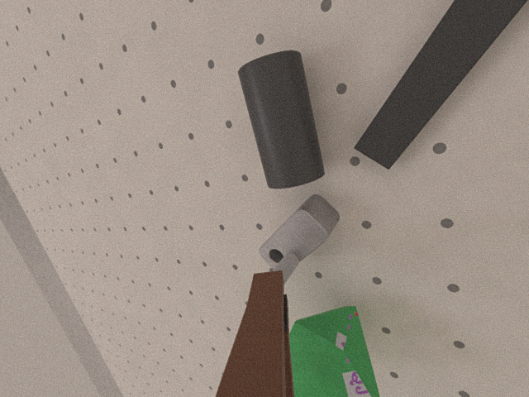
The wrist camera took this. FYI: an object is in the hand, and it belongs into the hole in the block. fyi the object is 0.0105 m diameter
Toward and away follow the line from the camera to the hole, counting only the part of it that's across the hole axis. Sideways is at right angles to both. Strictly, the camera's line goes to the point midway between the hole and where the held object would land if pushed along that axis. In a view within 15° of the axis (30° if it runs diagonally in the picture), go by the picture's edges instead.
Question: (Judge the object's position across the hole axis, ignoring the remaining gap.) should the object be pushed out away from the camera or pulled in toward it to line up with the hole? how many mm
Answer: pushed out away from the camera, 8 mm
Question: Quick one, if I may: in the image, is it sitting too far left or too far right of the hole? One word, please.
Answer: right
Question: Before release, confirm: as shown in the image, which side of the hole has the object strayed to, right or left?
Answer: Right
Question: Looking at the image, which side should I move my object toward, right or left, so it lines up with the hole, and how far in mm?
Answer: Left, 9 mm
